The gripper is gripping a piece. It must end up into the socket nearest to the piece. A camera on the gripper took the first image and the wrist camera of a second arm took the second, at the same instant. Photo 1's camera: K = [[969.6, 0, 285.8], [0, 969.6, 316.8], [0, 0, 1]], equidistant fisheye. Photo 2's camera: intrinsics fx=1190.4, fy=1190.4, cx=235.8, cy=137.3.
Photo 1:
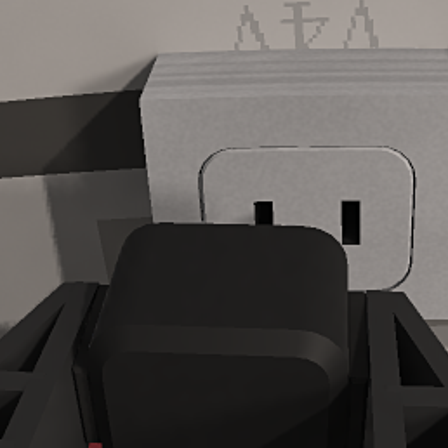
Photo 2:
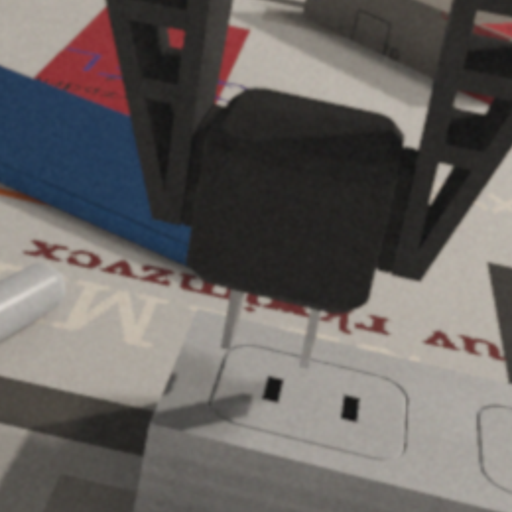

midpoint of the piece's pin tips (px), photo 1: (245,240)
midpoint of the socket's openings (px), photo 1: (307,223)
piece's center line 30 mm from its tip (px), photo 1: (225,380)
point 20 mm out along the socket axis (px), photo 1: (306,301)
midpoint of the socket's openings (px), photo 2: (311,398)
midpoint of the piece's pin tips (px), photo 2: (267,349)
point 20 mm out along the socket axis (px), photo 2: (337,289)
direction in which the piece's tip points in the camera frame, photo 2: [-0.16, 0.92, 0.37]
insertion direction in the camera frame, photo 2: [-0.18, 0.92, 0.34]
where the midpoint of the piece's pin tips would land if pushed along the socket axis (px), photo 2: (260,382)
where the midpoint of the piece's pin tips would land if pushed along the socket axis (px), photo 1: (248,218)
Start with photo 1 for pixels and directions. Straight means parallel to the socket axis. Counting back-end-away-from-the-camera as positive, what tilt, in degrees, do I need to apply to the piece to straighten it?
-1.9 degrees
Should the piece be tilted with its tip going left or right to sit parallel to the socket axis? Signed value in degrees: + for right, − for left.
-1.0
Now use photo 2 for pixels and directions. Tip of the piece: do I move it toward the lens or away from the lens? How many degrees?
Toward the lens, 1.8°
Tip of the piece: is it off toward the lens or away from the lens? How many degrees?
Away from the lens, 1.8°
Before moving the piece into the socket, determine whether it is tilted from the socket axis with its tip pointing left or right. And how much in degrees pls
right, 1.1 deg
